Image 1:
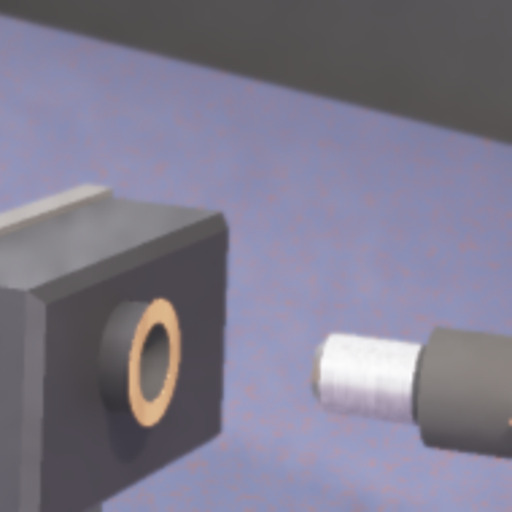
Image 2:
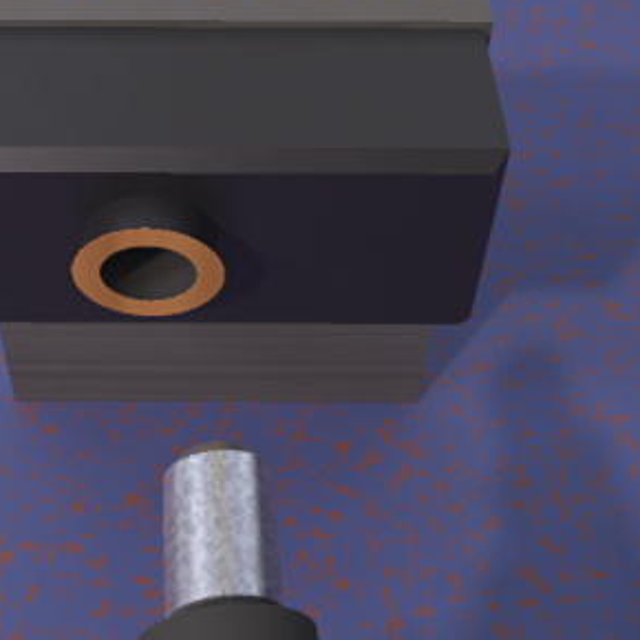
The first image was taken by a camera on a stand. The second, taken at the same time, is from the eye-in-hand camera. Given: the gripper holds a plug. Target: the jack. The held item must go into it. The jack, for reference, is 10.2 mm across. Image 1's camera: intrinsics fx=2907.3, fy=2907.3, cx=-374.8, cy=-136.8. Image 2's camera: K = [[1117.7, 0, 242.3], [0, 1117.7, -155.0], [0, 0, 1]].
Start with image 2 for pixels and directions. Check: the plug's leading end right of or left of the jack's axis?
right
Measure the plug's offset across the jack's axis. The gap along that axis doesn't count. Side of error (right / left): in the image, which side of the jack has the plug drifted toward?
Right
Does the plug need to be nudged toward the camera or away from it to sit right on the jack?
Away from it
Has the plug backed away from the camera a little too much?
No
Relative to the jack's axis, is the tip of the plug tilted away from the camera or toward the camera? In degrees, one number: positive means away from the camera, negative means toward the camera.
0.6
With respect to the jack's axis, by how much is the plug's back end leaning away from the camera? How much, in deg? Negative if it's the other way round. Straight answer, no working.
-0.6
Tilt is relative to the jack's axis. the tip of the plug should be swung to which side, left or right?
right
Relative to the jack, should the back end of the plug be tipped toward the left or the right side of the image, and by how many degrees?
Toward the left side, 4.4 degrees
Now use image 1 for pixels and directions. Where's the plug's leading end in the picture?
[318, 371]
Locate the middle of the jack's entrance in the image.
[154, 362]
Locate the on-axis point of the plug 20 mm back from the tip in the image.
[482, 393]
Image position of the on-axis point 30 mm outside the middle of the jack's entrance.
[388, 400]
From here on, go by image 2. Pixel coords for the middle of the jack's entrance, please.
[148, 273]
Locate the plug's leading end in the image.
[216, 459]
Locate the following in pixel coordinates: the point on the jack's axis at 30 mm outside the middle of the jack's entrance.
[123, 604]
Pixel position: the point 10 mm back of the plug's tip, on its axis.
[223, 584]
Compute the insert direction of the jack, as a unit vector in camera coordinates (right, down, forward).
[0.00, -0.60, 0.80]
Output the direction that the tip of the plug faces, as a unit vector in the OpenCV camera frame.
[-0.08, -0.60, 0.80]
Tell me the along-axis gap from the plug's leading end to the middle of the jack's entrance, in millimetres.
18.7 mm
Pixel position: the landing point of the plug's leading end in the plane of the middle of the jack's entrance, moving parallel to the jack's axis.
[220, 272]
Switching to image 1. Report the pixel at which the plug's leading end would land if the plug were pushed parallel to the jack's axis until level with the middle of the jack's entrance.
[177, 349]
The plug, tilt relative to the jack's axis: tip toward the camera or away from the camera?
toward
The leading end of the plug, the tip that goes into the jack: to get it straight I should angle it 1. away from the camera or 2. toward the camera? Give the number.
1
